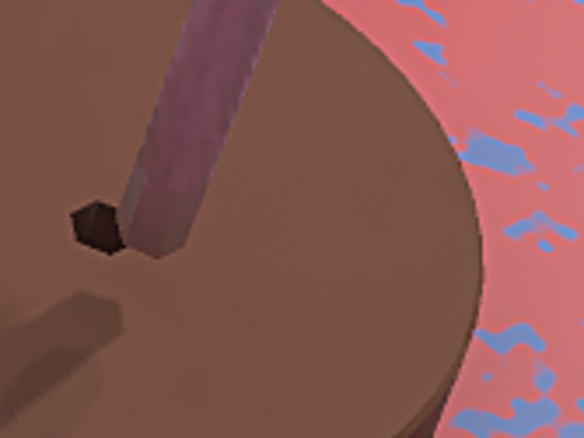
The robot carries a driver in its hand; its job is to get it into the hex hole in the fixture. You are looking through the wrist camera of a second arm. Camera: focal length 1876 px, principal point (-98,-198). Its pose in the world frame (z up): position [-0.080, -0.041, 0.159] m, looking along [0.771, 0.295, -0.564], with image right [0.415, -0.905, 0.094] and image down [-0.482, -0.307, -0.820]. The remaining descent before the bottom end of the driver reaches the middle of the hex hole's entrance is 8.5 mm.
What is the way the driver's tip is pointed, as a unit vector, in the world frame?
[-0.03, 0.08, -1.00]
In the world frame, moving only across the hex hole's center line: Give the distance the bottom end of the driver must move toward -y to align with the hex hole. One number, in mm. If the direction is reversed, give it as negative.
-5.7
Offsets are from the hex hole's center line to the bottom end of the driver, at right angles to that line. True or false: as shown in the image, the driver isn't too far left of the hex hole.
True
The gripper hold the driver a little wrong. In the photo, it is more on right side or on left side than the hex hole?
Right side
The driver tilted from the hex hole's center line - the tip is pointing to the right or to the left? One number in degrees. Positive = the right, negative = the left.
-4.8
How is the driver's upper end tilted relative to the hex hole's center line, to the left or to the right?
Right
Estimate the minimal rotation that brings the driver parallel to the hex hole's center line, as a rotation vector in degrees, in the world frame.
[-5, -1, 0]
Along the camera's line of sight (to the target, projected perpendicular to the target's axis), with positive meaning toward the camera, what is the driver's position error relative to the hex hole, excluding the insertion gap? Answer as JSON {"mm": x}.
{"mm": 7.5}
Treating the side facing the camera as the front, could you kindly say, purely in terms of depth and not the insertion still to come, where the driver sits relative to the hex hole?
In front of it
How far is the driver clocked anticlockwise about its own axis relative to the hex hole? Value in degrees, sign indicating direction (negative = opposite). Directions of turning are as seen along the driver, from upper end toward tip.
0.7
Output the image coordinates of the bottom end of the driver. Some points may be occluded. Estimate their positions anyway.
(148,234)
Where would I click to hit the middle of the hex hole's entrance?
(104,227)
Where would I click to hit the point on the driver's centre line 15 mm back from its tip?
(188,127)
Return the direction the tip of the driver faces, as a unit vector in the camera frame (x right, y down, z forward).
[-0.18, 0.80, 0.57]
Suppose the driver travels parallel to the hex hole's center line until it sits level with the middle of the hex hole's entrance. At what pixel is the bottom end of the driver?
(134,291)
